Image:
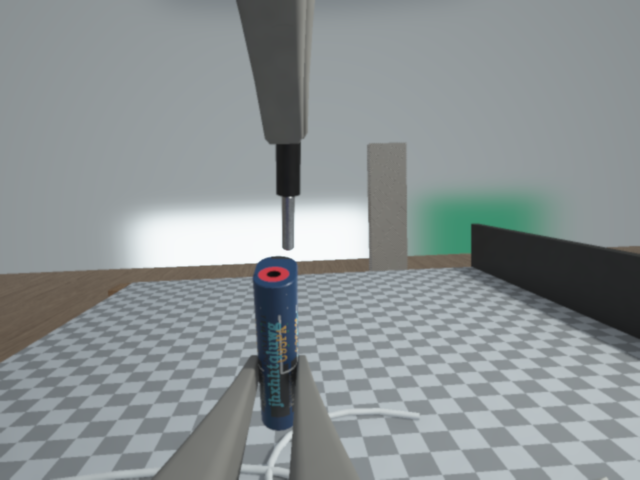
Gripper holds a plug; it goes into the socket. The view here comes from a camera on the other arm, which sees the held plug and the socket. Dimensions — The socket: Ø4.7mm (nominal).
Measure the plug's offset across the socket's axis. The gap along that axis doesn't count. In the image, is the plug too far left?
No

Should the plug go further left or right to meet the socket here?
left

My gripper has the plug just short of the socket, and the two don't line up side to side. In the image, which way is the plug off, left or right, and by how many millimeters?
Right, 4.8 mm
